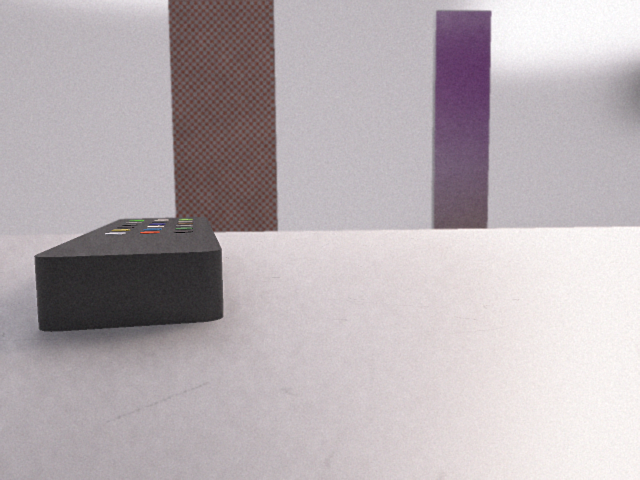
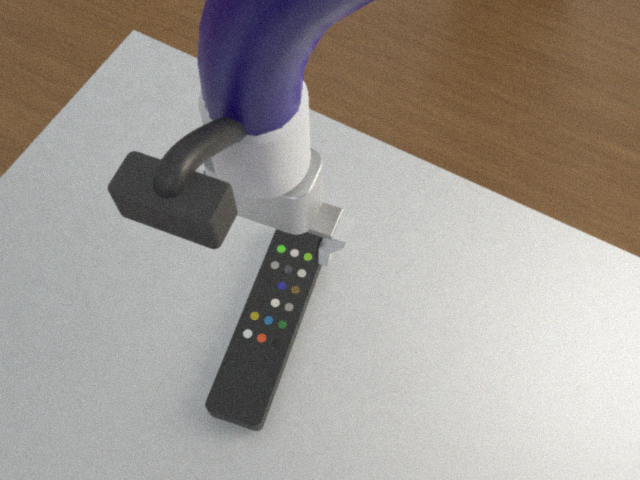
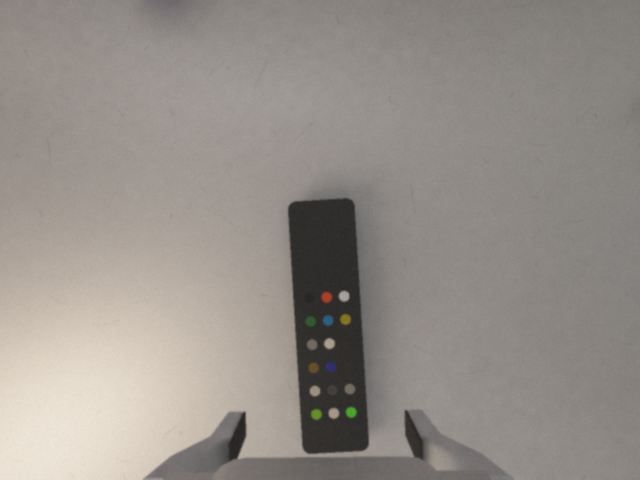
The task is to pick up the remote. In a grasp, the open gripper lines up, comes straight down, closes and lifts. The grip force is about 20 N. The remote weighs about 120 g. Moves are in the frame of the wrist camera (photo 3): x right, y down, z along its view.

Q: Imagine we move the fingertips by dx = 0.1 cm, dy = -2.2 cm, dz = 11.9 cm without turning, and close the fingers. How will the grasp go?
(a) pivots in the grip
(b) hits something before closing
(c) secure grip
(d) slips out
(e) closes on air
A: c

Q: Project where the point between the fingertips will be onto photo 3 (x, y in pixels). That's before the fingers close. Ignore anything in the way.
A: [324, 316]

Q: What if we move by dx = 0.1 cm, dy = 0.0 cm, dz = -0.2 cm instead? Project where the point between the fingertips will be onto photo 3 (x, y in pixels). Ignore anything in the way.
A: [328, 425]

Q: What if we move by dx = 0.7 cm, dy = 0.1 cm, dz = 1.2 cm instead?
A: [340, 413]

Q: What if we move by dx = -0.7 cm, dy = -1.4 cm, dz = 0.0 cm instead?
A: [309, 390]

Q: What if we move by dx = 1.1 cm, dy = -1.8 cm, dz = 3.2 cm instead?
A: [346, 357]

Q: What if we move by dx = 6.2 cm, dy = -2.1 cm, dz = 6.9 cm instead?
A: [427, 333]

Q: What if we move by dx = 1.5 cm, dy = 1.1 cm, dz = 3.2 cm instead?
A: [354, 414]

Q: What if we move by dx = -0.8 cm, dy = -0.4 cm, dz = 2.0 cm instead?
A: [307, 394]
